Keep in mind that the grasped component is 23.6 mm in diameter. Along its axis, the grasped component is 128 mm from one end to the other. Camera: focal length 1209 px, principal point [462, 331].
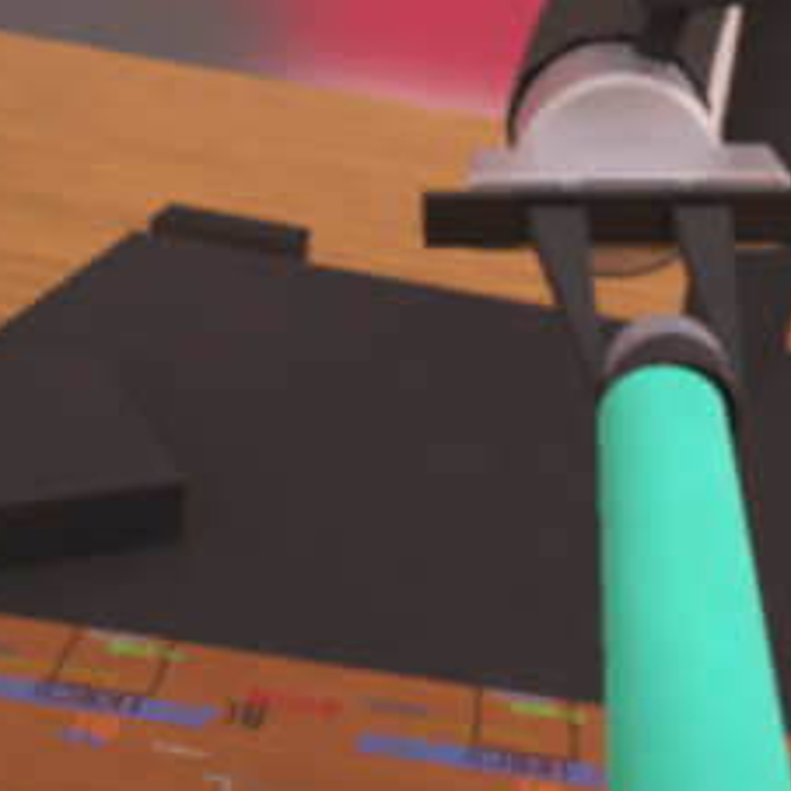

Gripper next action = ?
Tilt the grasped component's tail end 5 deg right and 12 deg toward the camera, pivoting on its leading end. Shift the grasped component 3 mm right and 6 mm away from the camera. Then guide it straight in.
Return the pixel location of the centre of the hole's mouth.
[677, 420]
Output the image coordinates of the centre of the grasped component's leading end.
[661, 419]
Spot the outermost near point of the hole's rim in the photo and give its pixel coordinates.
[663, 366]
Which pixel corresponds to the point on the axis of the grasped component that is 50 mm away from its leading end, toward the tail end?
[680, 603]
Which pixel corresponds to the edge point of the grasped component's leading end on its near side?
[646, 368]
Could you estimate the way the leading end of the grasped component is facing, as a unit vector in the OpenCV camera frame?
[0.08, -0.51, 0.86]
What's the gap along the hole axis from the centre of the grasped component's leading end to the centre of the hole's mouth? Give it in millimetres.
13 mm
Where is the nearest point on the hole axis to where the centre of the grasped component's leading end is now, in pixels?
[684, 445]
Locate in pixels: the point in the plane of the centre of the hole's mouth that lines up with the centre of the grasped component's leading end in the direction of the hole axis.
[655, 395]
